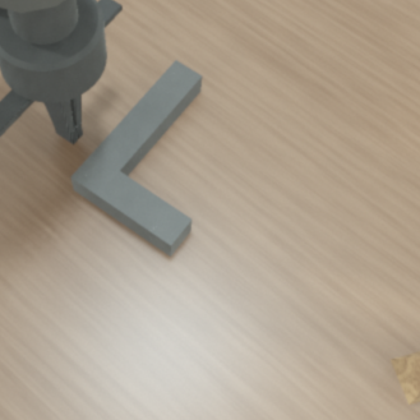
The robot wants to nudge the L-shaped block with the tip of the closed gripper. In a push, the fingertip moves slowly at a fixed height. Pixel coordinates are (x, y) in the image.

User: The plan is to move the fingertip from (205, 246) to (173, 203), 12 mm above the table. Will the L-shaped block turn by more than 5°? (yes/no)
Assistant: no
